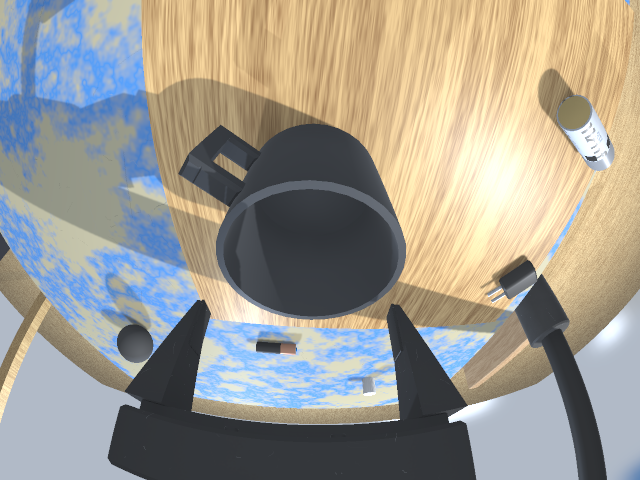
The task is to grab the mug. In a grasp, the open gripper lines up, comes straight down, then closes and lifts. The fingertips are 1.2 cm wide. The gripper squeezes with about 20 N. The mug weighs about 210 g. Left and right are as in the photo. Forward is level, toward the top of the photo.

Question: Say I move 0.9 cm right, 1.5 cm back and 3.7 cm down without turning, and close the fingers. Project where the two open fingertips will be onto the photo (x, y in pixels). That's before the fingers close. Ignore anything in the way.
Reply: (243, 275) and (387, 276)

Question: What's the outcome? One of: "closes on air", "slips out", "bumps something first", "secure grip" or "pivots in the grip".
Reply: slips out
